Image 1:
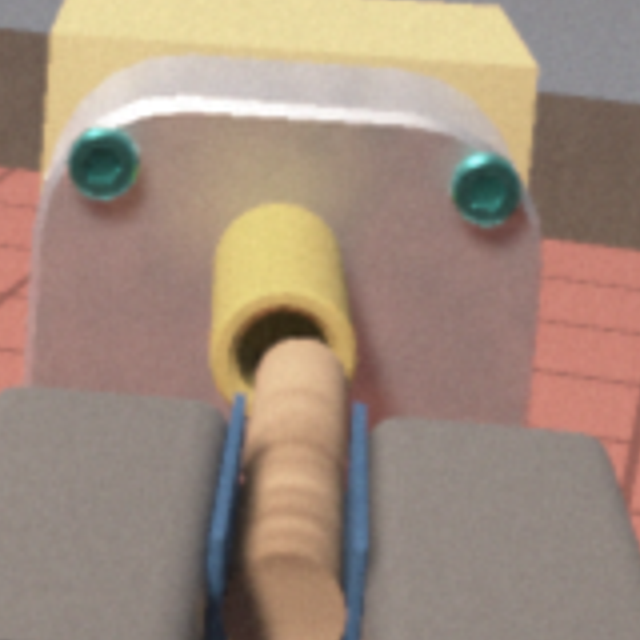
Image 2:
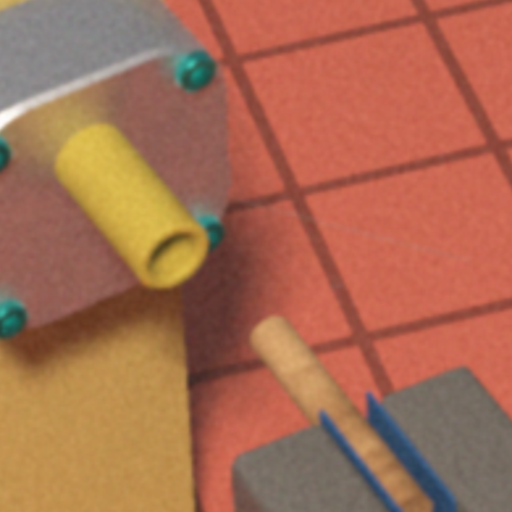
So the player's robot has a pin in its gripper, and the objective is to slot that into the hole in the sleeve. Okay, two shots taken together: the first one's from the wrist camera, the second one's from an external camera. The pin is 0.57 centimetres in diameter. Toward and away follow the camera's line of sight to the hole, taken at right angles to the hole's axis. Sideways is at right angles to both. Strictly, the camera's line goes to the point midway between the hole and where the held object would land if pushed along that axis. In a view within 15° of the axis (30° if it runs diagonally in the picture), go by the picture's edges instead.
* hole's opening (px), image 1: (283, 359)
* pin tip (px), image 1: (301, 384)
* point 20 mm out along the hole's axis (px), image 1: (289, 462)
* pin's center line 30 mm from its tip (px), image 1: (287, 567)
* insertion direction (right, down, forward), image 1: [-0.02, -0.10, 0.99]
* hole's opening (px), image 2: (174, 257)
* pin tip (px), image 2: (270, 334)
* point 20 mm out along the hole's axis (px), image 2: (252, 350)
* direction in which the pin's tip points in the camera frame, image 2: [-0.42, -0.54, 0.73]
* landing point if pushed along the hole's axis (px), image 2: (173, 219)
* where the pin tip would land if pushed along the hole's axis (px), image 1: (292, 269)
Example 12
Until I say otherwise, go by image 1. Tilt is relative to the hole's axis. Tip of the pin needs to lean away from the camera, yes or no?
No
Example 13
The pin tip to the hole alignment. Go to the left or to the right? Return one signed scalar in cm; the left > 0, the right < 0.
0.11
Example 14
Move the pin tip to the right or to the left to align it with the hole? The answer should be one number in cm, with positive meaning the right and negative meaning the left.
-0.11
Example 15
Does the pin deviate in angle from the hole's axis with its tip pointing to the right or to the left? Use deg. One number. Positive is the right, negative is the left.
3
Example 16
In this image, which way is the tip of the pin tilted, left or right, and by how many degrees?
Right, 3 degrees
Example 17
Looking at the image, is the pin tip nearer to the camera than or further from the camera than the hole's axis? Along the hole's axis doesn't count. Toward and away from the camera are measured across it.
nearer
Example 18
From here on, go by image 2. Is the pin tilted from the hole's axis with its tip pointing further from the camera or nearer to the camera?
further
